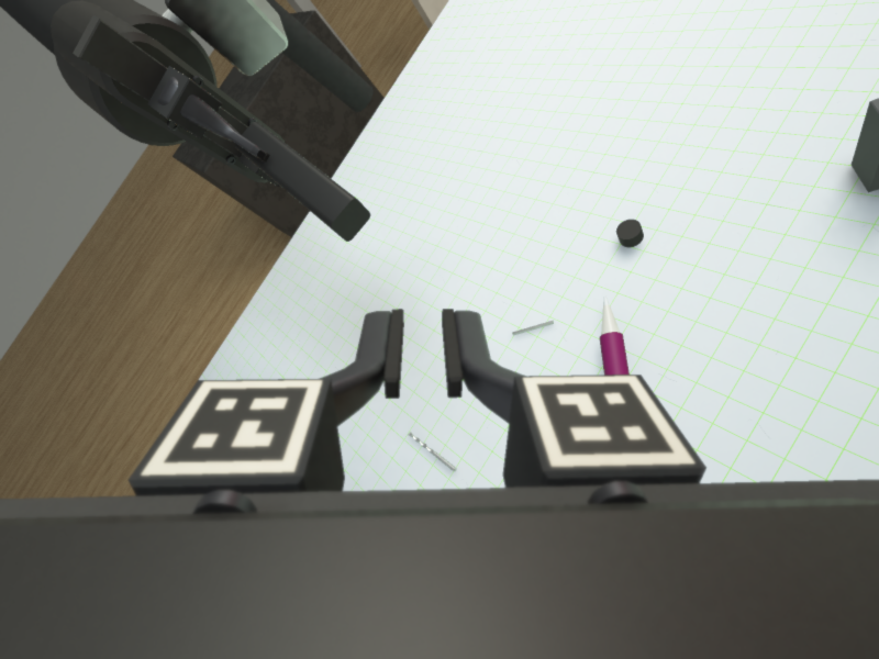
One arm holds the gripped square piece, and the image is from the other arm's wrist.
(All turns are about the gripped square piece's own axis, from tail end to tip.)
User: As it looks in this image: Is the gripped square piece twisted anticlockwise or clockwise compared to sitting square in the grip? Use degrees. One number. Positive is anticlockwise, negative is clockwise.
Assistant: -7
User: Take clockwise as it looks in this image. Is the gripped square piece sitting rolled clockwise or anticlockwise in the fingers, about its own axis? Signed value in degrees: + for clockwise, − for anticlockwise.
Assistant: 7
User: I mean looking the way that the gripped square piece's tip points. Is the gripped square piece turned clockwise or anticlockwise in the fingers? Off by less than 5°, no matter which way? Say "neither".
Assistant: Anticlockwise
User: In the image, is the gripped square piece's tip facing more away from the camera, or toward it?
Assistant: Toward
